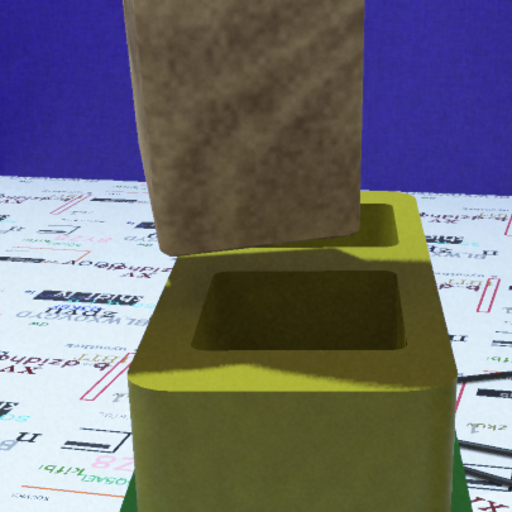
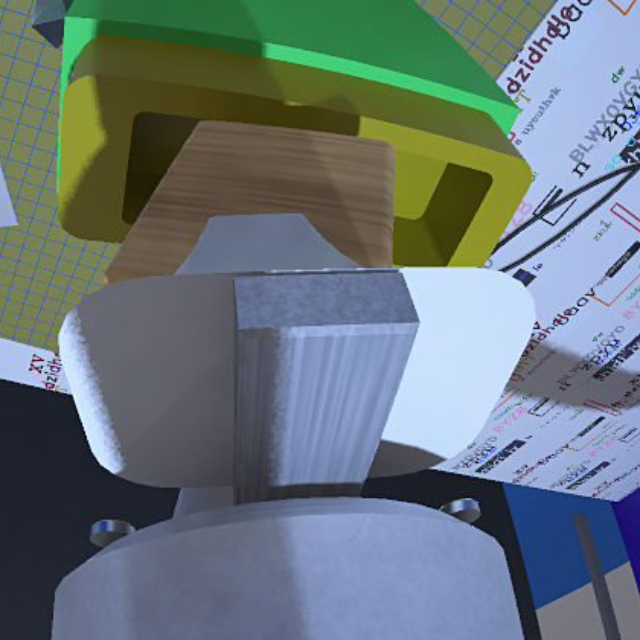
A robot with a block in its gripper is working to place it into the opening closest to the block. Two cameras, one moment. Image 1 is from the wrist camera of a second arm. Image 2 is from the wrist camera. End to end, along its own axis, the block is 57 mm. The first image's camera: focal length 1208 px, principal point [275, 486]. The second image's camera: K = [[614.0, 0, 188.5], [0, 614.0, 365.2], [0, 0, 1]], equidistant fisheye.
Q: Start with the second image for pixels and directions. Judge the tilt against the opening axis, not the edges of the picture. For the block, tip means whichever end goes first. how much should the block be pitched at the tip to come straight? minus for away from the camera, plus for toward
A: +6°
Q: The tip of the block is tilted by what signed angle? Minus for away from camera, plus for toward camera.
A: -6°
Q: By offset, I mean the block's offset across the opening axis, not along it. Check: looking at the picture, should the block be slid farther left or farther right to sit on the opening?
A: Farther left
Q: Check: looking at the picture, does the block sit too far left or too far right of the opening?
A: Too far right
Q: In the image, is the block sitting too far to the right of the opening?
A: Yes
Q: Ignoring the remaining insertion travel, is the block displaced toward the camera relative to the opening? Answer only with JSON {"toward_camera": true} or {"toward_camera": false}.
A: {"toward_camera": true}
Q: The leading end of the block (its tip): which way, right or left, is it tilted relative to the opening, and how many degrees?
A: Right, 16°
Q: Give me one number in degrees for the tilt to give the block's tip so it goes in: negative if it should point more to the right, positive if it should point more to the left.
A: +16°
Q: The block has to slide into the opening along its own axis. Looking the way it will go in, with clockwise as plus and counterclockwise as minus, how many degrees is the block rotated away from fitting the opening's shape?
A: -12°
